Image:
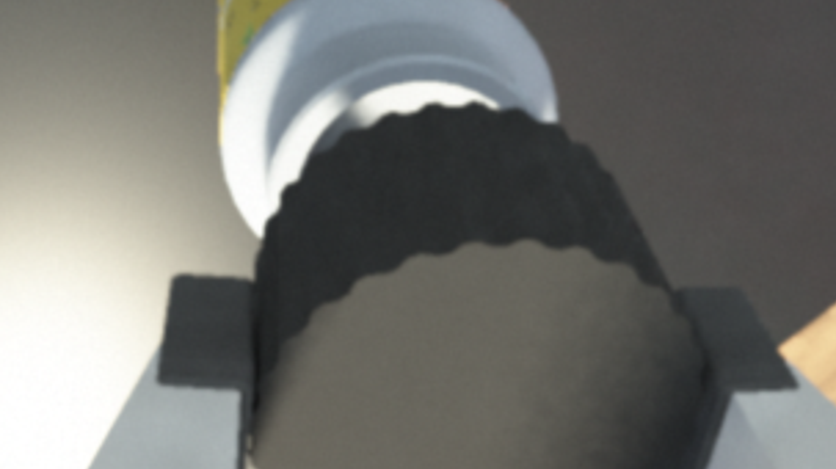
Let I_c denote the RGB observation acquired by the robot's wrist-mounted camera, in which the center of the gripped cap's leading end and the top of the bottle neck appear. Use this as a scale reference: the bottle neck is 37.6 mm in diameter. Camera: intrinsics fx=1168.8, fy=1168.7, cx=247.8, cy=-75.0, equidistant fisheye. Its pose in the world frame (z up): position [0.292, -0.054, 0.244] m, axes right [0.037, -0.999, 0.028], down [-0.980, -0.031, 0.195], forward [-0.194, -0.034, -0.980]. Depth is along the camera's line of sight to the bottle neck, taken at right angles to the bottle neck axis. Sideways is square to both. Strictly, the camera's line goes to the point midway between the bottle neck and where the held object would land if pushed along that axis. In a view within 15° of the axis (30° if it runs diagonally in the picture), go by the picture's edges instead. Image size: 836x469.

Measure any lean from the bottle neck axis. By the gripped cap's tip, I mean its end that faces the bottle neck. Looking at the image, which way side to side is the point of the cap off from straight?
Right

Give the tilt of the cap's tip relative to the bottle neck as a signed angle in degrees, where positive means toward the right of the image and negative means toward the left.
+5°

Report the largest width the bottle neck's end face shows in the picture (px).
286 px

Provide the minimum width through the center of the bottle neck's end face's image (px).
252 px

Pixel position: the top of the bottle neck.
(416, 198)

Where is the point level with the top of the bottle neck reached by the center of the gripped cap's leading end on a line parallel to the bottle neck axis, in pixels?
(416, 198)

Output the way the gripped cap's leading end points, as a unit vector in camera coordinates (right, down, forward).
[0.02, -0.28, 0.96]

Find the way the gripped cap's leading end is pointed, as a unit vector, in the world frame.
[0.09, -0.05, -0.99]

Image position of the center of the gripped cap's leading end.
(445, 271)

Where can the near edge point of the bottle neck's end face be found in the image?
(367, 73)

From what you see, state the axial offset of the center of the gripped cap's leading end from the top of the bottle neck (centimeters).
2.0 cm

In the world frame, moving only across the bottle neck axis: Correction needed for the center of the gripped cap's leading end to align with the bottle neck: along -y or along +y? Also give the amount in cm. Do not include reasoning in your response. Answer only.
0.0 cm

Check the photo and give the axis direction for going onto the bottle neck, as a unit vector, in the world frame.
[0.00, 0.00, -1.00]

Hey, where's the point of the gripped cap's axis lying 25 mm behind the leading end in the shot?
(478, 416)

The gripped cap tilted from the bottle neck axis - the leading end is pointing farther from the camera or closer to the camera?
closer

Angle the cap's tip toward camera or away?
away
